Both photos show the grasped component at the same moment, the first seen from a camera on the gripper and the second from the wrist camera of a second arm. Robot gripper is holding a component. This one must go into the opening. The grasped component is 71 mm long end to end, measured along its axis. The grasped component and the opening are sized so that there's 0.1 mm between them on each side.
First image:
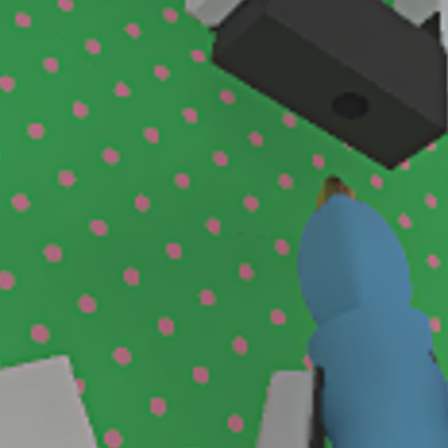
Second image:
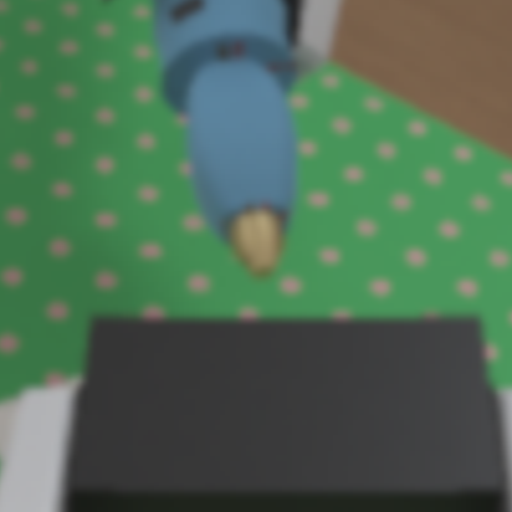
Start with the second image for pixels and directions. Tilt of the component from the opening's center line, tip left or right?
right

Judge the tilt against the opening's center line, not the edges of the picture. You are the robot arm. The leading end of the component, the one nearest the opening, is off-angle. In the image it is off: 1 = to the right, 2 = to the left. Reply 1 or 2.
1

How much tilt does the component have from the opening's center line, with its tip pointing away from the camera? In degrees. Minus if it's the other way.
+8.8

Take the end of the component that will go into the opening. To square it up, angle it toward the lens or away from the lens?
Toward the lens

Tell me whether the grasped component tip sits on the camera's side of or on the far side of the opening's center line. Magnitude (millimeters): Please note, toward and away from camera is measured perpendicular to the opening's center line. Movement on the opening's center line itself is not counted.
far side, 2.9 mm

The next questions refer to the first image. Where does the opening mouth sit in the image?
[350, 106]

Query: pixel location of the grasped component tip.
[331, 181]

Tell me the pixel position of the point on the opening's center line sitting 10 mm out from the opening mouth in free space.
[348, 155]

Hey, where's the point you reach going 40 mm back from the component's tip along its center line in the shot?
[389, 421]

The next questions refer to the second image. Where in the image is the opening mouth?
[254, 357]

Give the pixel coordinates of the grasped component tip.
[263, 273]

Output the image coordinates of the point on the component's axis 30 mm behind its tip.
[226, 65]

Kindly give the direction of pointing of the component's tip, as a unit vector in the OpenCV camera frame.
[0.15, 0.73, -0.67]

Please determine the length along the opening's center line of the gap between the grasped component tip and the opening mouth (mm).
13.7 mm

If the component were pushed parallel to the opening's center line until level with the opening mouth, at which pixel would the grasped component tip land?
[261, 374]

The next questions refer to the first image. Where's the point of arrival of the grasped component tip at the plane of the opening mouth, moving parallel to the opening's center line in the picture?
[335, 113]

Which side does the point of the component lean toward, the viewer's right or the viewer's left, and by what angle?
The viewer's left, 12.8°
